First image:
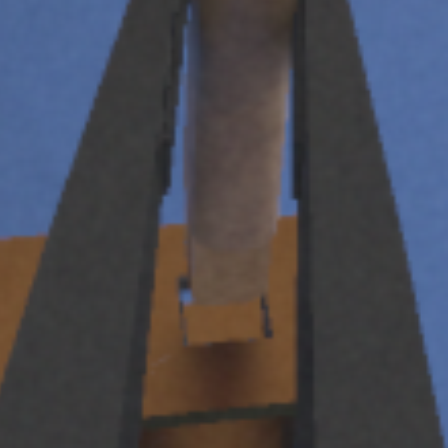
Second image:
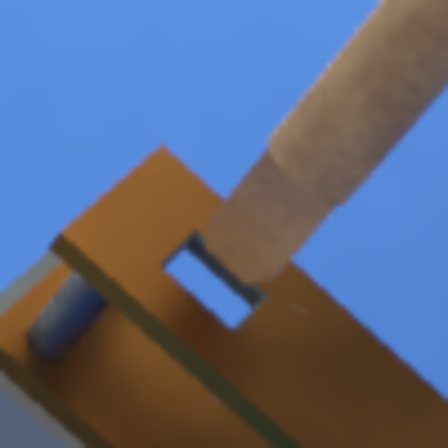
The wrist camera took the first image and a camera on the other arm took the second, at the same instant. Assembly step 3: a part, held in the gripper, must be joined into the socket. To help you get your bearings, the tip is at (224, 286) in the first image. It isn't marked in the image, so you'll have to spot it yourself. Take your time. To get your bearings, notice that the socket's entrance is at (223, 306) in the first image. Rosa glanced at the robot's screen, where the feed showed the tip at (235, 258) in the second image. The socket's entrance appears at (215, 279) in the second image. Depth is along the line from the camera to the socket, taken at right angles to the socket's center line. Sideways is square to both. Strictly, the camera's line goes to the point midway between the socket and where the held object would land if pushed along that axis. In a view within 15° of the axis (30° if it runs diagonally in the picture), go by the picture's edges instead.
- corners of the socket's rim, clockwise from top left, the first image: (180, 278), (258, 272), (268, 334), (187, 342)
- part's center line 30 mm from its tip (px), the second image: (412, 47)
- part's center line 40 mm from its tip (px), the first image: (239, 30)
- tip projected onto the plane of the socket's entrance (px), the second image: (216, 280)
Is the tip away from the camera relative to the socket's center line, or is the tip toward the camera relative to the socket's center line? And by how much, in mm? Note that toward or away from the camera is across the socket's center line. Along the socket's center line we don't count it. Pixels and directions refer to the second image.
0.0 mm
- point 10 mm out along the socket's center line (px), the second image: (271, 213)
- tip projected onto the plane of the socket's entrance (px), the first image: (223, 306)
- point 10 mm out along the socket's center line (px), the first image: (227, 248)
